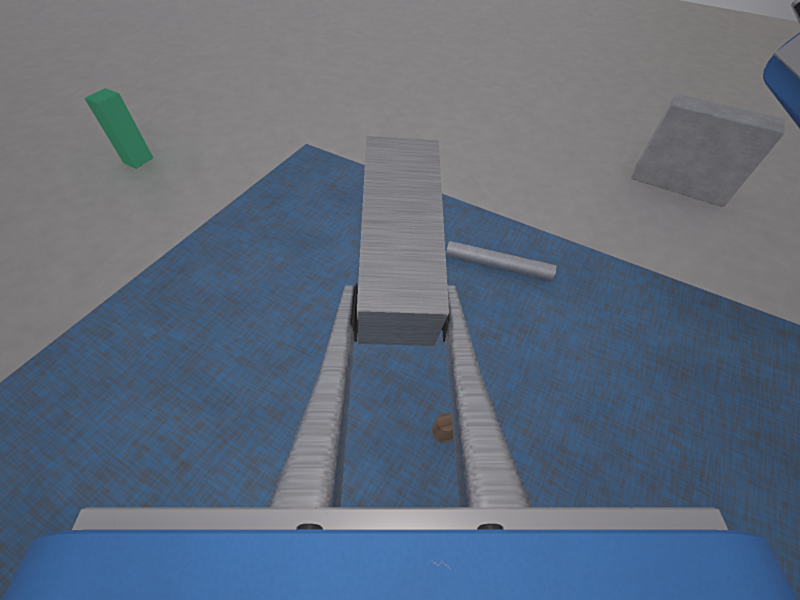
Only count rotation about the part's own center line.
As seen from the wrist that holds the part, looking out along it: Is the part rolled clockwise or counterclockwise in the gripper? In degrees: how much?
4.5 degrees clockwise
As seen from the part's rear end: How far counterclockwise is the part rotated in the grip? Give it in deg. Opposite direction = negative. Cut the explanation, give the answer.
-4.5
